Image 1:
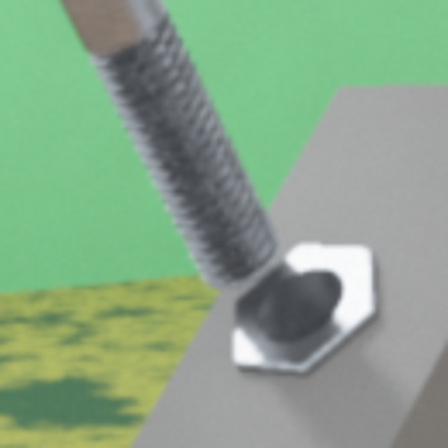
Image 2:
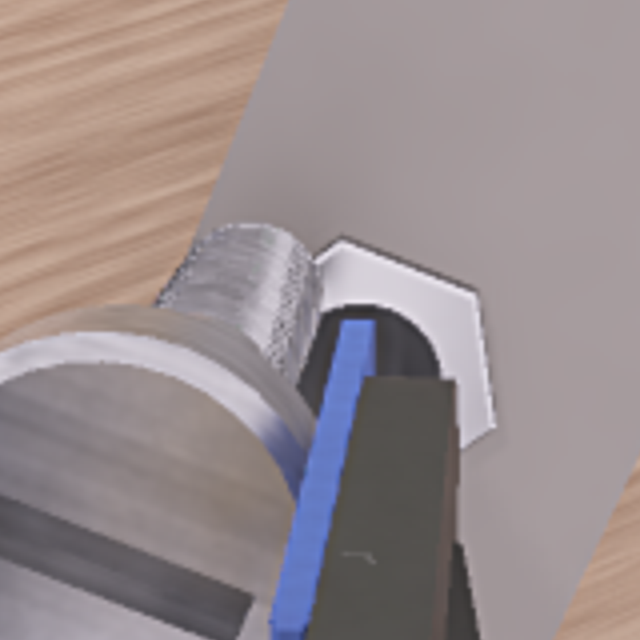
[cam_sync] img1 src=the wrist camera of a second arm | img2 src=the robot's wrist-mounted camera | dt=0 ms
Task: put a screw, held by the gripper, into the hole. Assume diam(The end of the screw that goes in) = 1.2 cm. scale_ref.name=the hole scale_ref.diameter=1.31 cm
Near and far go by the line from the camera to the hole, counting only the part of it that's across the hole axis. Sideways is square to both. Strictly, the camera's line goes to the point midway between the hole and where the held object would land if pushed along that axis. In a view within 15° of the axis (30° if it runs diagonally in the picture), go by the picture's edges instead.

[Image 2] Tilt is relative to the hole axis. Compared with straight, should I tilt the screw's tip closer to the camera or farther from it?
Closer to the camera.

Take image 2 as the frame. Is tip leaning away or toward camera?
away

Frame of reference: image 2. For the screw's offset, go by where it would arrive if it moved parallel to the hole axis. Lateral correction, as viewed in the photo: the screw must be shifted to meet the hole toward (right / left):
Right

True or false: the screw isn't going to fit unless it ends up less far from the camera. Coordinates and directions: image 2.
False
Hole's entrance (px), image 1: (301, 304)
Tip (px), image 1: (243, 263)
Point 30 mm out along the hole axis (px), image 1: (195, 144)
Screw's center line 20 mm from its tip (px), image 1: (182, 142)
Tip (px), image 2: (250, 293)
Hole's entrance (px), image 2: (362, 378)
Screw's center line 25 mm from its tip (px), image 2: (212, 360)
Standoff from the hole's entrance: 2.5 mm
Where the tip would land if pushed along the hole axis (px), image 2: (255, 282)
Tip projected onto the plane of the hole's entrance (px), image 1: (251, 276)
